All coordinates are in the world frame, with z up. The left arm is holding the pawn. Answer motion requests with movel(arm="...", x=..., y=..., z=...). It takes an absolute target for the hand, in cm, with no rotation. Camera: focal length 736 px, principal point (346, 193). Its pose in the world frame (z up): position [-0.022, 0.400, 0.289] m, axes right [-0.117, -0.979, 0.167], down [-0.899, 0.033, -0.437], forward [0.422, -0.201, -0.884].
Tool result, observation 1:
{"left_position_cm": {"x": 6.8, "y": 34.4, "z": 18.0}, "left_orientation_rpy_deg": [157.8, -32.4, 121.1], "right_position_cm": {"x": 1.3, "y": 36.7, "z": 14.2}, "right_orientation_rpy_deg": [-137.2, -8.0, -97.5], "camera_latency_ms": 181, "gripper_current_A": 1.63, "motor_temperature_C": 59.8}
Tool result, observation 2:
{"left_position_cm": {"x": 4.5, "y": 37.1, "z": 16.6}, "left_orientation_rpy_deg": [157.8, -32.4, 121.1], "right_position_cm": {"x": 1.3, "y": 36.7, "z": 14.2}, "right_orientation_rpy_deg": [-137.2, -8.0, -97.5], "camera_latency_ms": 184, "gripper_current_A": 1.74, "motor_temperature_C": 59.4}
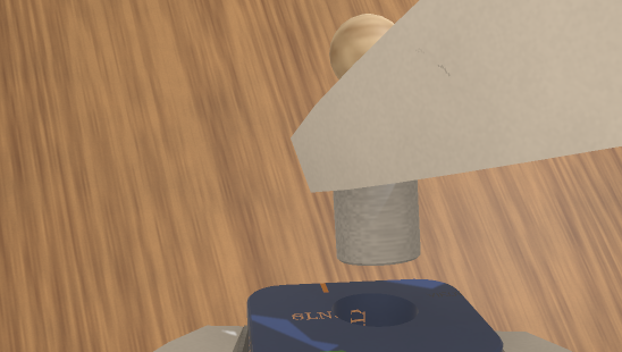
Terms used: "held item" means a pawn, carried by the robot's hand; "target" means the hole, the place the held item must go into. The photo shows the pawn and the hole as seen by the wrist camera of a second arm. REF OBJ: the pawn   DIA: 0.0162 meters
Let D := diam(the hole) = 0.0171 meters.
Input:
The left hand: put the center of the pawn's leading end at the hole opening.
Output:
movel(arm="left", x=3.7, y=37.1, z=15.7)
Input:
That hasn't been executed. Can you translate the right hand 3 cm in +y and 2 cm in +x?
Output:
movel(arm="right", x=3.3, y=39.7, z=14.2)
